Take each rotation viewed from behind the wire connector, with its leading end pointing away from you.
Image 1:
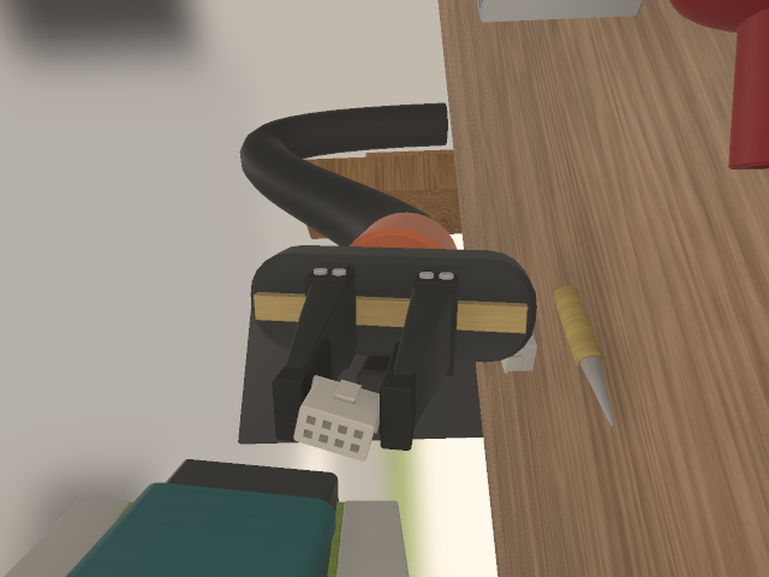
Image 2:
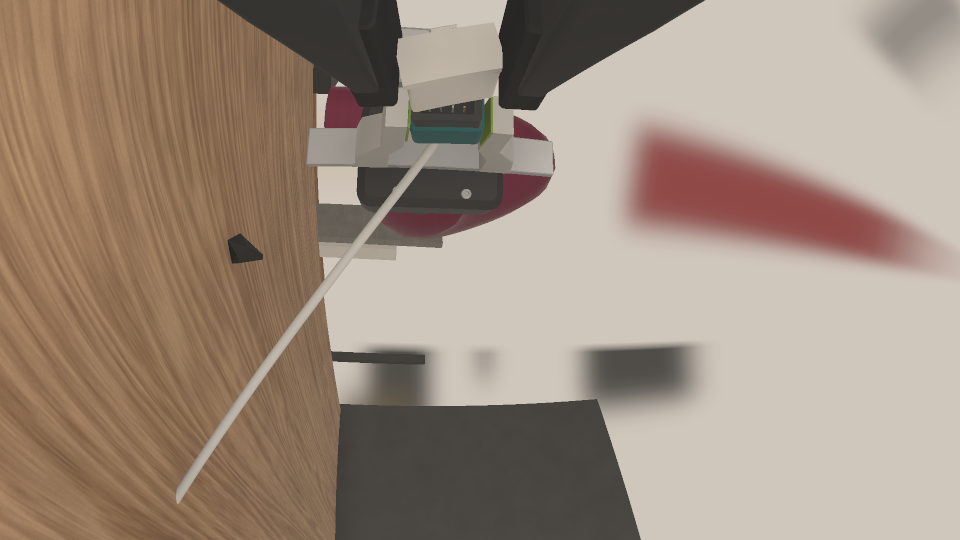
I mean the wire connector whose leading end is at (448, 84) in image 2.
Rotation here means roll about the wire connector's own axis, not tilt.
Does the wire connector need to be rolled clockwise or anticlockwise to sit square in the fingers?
clockwise

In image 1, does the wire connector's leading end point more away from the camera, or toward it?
toward
